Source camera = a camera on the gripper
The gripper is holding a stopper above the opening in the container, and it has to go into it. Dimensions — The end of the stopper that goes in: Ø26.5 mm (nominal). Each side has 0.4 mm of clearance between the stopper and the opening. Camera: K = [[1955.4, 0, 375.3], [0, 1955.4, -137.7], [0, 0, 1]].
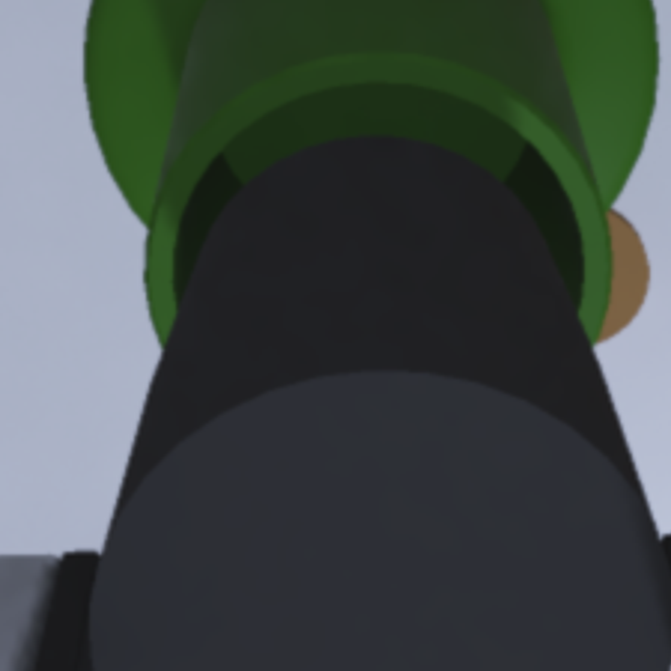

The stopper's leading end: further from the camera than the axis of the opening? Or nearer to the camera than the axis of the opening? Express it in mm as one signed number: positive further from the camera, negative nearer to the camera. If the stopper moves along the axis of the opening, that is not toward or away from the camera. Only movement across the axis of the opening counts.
-0.2
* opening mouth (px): [378, 275]
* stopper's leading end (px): [374, 305]
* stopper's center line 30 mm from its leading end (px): [382, 595]
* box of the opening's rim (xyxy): [172, 83, 582, 457]
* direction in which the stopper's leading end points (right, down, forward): [-0.01, -0.26, 0.97]
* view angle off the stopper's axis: 28°
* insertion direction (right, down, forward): [-0.01, -0.26, 0.97]
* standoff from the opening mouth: 4.4 mm
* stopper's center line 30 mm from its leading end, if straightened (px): [382, 595]
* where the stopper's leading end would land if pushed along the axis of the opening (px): [373, 273]
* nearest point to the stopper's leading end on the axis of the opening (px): [379, 307]
